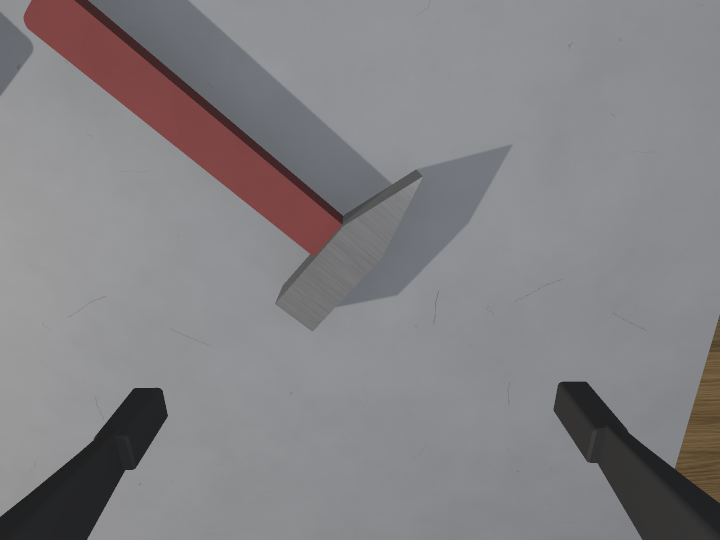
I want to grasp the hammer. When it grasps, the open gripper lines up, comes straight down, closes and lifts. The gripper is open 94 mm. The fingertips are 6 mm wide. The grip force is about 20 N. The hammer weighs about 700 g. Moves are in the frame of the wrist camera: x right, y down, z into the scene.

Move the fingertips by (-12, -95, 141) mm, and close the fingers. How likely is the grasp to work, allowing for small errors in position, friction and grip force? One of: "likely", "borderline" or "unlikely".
unlikely

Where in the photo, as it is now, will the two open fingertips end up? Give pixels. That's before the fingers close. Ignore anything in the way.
(258, 160) and (421, 158)

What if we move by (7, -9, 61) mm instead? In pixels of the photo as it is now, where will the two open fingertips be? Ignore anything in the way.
(256, 329) and (500, 325)

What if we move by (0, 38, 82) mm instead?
(252, 430) and (467, 427)

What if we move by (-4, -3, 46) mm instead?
(214, 352) and (481, 348)

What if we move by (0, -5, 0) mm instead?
(166, 381) and (554, 375)

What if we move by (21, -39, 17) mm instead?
(268, 243) and (601, 238)

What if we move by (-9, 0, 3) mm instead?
(136, 398) and (513, 392)
